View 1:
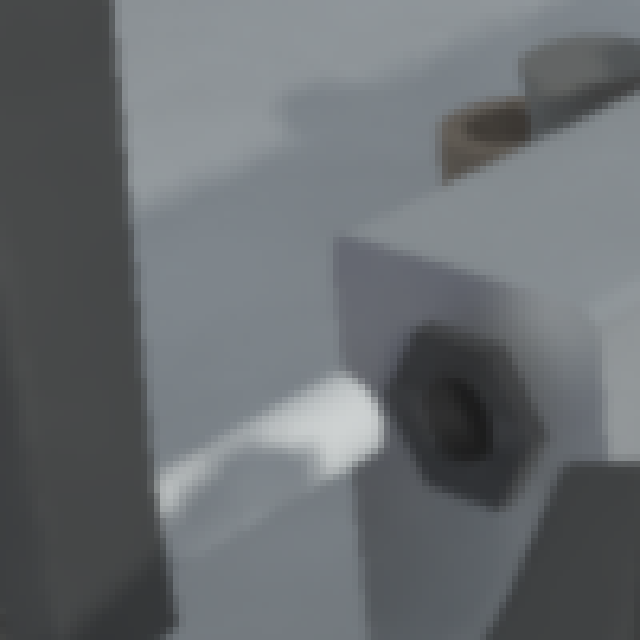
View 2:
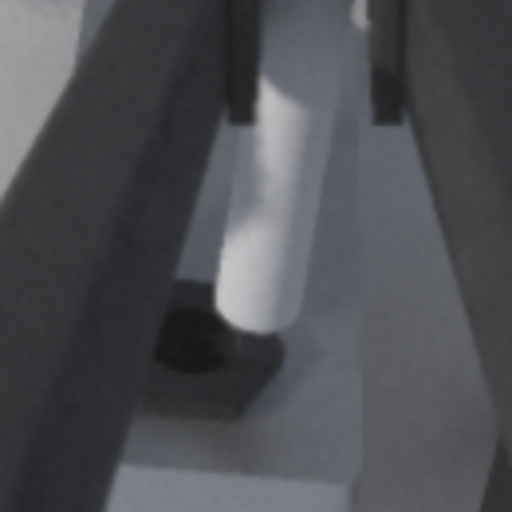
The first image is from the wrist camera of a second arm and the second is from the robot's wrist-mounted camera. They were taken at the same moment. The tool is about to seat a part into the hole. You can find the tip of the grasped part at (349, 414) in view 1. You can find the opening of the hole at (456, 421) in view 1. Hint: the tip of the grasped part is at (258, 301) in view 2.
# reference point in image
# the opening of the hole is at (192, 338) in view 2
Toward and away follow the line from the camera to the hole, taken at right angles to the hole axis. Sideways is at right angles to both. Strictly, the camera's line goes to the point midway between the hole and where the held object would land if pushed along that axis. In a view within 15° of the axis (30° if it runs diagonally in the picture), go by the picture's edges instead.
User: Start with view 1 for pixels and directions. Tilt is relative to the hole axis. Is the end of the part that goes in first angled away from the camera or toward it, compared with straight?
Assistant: toward
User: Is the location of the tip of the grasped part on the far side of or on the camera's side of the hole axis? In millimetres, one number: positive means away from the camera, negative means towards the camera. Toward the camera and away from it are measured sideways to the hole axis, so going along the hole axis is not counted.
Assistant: 3.2
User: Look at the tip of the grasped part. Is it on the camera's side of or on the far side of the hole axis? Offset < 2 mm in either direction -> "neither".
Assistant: Far side
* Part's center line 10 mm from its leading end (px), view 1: (262, 464)
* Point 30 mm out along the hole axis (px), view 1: (194, 568)
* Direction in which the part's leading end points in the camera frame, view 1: [0.63, -0.33, 0.70]
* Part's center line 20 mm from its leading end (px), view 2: (288, 118)
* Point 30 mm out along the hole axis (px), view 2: (225, 74)
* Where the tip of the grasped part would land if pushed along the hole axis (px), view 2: (250, 361)
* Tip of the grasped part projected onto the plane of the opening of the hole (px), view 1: (408, 383)
